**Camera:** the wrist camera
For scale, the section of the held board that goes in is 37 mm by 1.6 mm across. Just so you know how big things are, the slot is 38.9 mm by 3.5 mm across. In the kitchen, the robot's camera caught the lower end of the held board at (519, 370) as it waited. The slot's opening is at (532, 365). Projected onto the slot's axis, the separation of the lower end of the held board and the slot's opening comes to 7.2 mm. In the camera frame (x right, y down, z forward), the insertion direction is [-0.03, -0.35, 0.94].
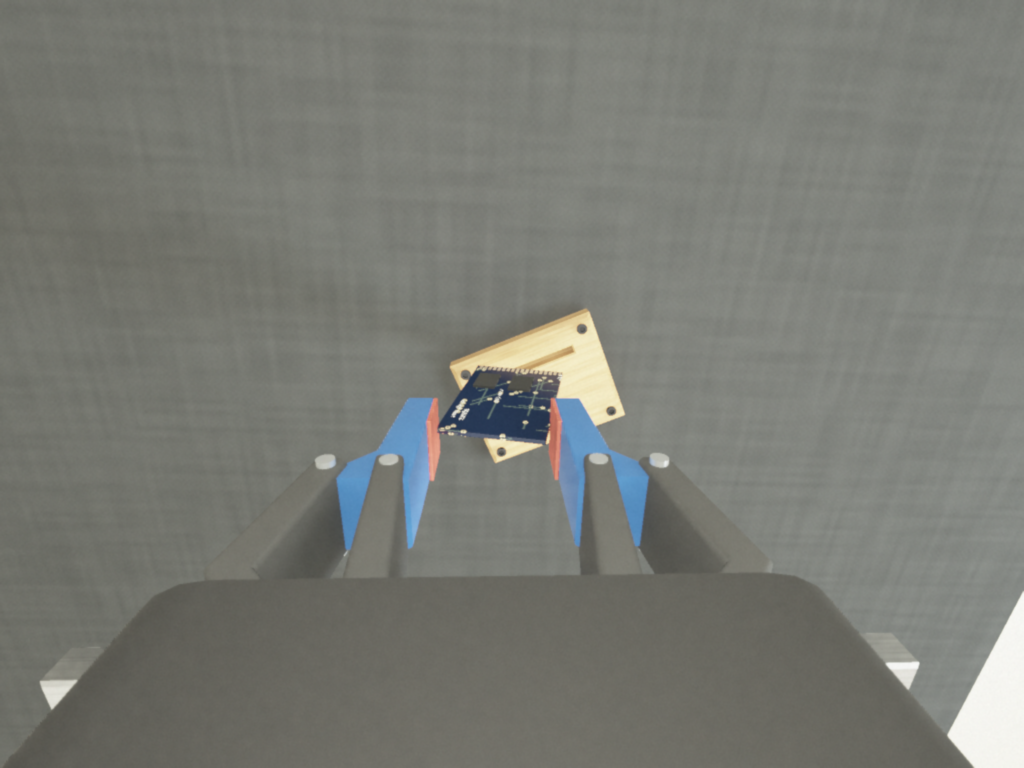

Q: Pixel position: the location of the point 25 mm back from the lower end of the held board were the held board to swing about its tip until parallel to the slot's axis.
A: (522, 391)
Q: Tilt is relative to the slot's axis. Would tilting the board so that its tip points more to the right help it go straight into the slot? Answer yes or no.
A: no
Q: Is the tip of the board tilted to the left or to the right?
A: The tip is tilted to the right.
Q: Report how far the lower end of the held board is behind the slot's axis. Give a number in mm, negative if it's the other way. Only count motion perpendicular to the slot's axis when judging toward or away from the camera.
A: -1.4
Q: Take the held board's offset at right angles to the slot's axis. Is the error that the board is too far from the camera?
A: No
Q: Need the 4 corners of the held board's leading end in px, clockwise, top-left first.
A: (478, 364), (562, 372), (562, 375), (478, 368)
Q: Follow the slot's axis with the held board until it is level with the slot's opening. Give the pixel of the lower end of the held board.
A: (518, 364)
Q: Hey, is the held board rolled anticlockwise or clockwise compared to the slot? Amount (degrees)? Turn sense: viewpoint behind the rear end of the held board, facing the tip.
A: 23° clockwise
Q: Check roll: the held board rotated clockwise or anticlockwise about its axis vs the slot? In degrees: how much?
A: 23° clockwise
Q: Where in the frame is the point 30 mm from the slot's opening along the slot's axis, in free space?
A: (537, 389)
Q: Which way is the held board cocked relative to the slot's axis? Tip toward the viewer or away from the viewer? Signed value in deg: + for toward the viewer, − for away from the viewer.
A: +2
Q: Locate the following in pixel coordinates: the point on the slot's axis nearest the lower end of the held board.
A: (533, 370)
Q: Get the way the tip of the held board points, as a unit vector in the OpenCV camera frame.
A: [0.19, -0.42, 0.89]
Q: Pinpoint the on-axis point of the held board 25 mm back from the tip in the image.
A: (508, 395)
